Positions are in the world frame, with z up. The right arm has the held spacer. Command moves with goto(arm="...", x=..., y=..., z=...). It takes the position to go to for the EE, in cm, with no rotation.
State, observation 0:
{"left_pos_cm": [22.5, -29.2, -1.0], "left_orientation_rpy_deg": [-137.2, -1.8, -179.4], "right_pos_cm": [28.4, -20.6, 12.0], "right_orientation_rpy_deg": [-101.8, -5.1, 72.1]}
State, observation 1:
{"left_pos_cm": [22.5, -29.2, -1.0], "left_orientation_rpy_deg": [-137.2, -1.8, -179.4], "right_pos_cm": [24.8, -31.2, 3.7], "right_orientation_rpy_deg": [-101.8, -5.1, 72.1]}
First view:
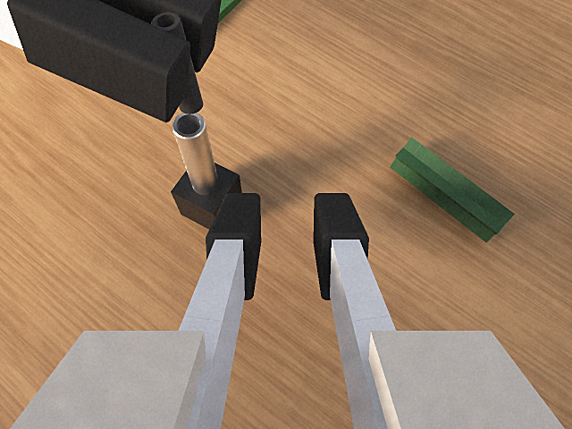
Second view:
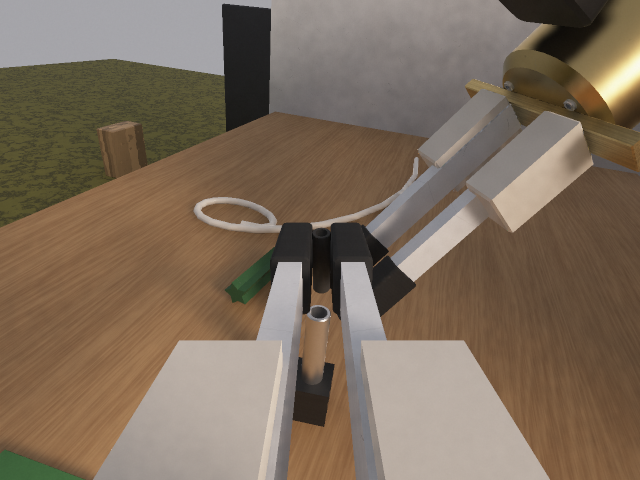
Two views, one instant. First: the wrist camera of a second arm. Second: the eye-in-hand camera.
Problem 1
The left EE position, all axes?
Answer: [22.5, -29.2, -1.0]

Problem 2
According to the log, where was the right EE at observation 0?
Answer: [28.4, -20.6, 12.0]

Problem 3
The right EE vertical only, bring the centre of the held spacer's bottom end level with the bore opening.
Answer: goto(arm="right", x=24.8, y=-31.2, z=2.7)
